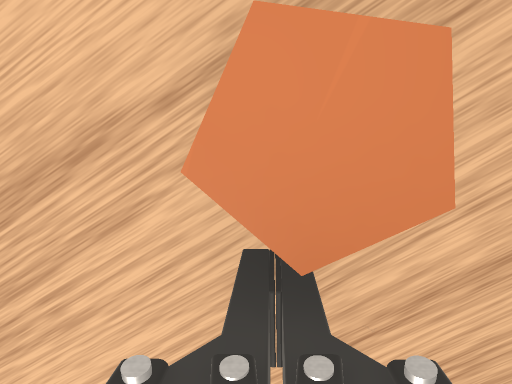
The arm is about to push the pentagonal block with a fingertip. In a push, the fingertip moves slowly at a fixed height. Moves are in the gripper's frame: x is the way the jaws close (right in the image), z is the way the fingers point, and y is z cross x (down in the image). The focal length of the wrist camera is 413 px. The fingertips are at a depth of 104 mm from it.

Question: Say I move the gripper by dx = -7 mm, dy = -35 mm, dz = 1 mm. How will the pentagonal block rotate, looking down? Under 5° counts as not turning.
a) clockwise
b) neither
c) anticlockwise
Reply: a
